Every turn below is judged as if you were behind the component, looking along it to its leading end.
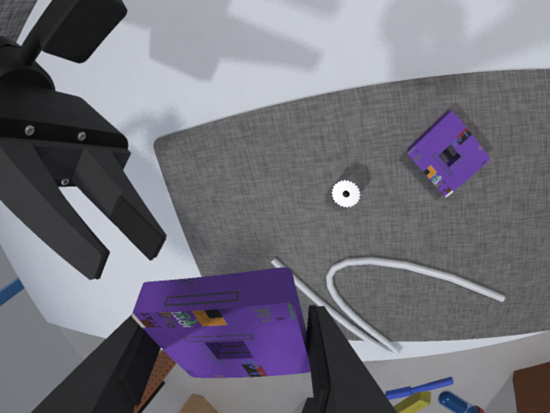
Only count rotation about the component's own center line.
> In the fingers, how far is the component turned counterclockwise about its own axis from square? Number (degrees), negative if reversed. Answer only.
11.4
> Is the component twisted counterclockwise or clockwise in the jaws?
counterclockwise
